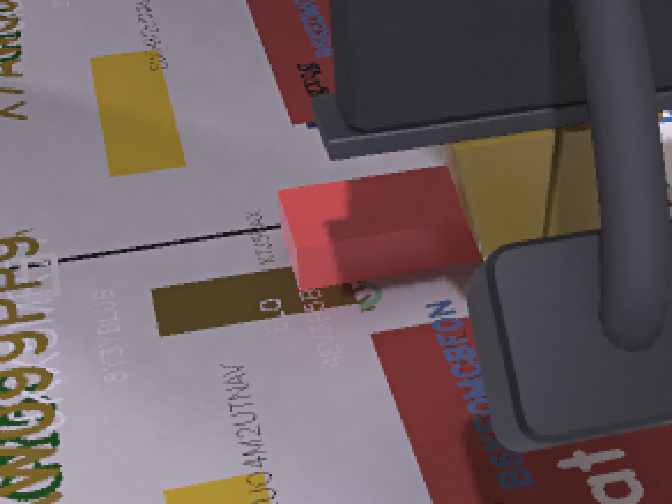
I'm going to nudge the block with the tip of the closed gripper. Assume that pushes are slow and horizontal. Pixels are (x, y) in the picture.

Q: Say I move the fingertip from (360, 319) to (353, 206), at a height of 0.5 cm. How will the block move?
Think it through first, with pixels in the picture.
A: In the picture, it goes mostly up.
The center of mass is at (406, 221). Projected to the push's height, it's at (406, 230).
The push's line passes left of the center of mass.
Pushing up, left of the center of mass, turns it clockwise.
Answer: It slides, and turns clockwise by about 45° (seen from above).
